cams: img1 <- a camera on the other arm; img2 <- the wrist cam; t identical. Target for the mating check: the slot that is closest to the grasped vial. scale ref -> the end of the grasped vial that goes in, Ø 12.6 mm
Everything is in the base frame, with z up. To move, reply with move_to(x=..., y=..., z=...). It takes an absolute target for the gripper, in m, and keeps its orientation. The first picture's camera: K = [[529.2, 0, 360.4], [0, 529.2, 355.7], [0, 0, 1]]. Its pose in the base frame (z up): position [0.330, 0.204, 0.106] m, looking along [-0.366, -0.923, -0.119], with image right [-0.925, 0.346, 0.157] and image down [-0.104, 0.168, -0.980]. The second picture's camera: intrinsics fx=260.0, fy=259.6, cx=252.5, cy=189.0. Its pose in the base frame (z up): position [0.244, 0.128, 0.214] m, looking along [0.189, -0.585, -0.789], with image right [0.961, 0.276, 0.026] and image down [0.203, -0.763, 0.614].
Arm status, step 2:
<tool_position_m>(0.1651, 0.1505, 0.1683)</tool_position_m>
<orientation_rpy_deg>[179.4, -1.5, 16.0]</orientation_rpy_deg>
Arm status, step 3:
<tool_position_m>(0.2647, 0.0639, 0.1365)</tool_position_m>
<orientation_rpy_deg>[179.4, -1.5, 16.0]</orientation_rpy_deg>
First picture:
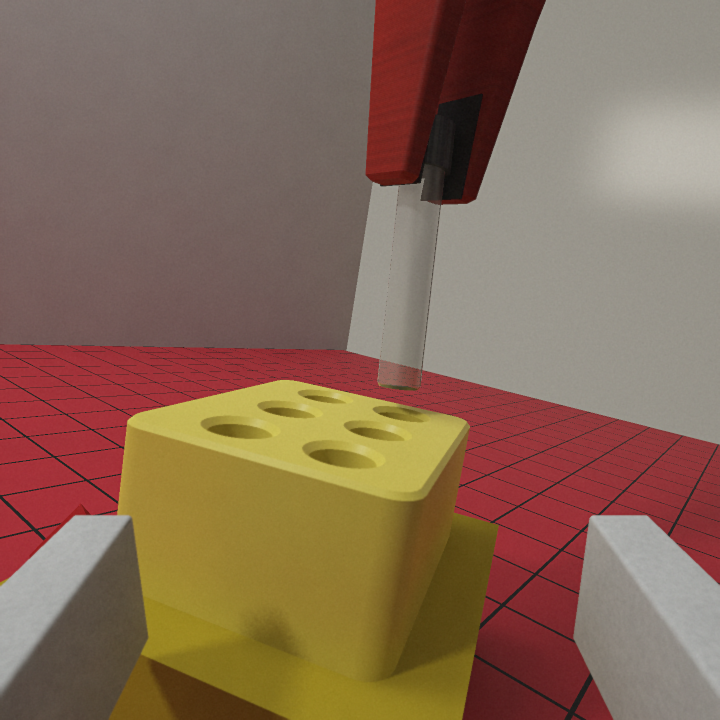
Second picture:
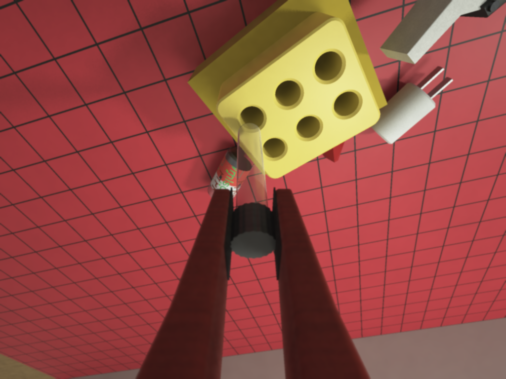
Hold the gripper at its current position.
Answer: move_to(x=0.2647, y=0.0639, z=0.1365)
